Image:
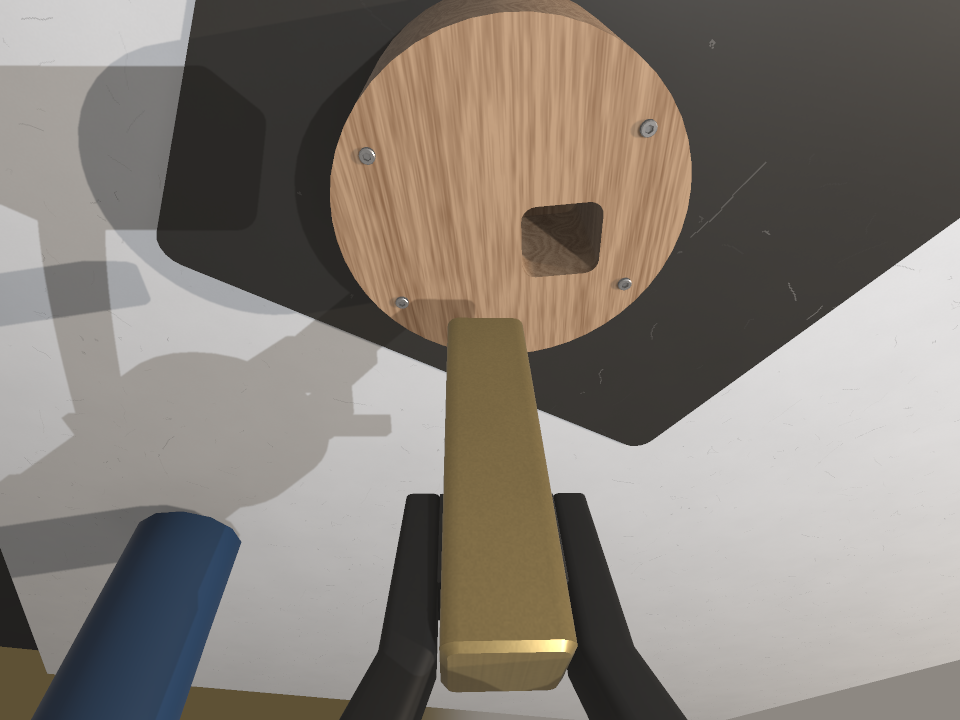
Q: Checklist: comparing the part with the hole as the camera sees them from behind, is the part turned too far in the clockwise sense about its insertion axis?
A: Yes

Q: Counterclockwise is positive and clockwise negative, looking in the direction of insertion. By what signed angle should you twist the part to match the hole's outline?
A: +7°

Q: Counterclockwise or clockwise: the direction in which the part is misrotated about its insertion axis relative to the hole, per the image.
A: clockwise

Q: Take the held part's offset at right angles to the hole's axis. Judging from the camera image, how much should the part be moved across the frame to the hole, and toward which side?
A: 26 mm toward the right

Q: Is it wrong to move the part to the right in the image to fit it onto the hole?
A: No

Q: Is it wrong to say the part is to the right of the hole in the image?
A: Yes

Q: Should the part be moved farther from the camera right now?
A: No

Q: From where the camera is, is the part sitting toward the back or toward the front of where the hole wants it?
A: back

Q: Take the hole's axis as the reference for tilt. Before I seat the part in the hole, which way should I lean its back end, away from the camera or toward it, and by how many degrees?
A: Away from the camera, by 3 degrees.

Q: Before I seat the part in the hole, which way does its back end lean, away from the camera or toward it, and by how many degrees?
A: Toward the camera, by 3 degrees.
